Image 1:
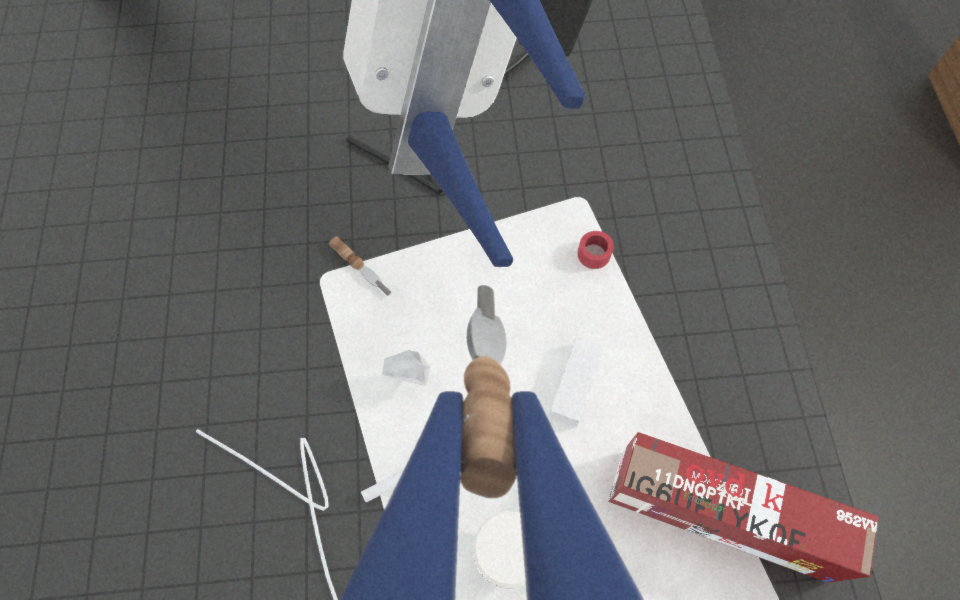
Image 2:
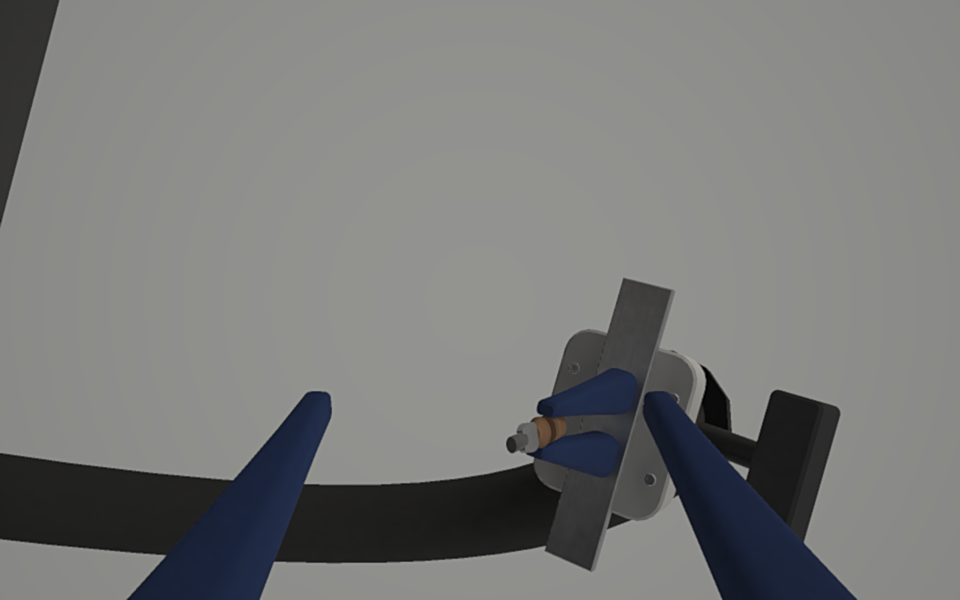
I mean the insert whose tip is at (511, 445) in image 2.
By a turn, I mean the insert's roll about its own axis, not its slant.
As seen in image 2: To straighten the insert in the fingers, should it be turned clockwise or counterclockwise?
clockwise
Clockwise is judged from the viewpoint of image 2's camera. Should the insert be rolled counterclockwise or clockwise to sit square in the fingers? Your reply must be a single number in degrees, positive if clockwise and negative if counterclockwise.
+25
